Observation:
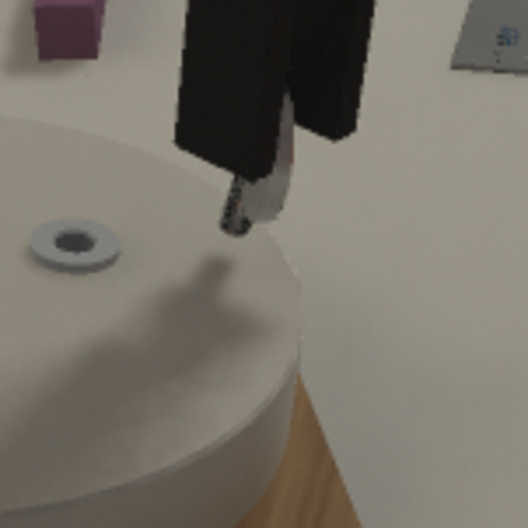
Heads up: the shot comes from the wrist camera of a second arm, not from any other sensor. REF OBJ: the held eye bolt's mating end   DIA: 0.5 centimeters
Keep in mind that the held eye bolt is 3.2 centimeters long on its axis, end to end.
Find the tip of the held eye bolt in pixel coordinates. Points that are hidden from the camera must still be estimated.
(234, 224)
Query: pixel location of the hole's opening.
(75, 240)
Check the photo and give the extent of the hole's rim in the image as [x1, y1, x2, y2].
[54, 230, 95, 250]
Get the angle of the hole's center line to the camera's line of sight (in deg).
60°
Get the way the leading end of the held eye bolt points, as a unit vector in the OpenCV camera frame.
[-0.26, 0.54, 0.80]
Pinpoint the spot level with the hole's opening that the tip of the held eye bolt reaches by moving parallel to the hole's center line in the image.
(232, 242)
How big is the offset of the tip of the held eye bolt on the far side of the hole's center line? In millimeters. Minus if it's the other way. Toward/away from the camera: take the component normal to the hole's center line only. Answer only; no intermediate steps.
3.7
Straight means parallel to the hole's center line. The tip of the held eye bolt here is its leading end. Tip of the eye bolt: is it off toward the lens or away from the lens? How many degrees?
Away from the lens, 26°
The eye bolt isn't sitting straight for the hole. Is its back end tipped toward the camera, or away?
Toward
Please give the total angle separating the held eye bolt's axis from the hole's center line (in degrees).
27°
